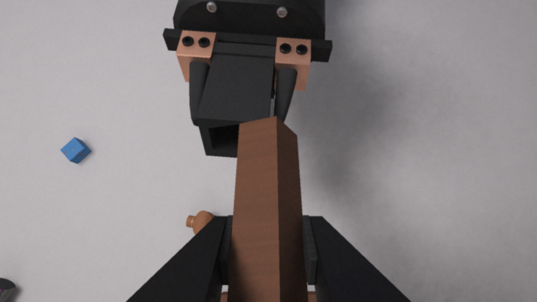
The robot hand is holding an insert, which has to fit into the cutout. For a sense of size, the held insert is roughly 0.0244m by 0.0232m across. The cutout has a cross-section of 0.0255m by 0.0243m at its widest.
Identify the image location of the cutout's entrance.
[234, 140]

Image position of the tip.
[266, 133]

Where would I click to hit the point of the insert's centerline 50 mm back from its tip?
[265, 258]

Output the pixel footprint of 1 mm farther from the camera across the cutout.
1.3

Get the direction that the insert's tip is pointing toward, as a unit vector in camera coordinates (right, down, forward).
[0.00, -0.83, 0.56]

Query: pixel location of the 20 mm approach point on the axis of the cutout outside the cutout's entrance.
[227, 179]

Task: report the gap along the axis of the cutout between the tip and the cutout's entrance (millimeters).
3.6 mm

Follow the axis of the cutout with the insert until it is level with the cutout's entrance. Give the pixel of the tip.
[266, 127]

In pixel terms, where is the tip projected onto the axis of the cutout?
[233, 147]

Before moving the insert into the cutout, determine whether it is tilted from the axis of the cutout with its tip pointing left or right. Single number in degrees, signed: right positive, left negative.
-4

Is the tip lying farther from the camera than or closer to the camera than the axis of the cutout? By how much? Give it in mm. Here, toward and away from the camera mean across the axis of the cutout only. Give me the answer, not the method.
Closer, 13.1 mm

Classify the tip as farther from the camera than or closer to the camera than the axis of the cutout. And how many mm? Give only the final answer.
Closer, 13.1 mm
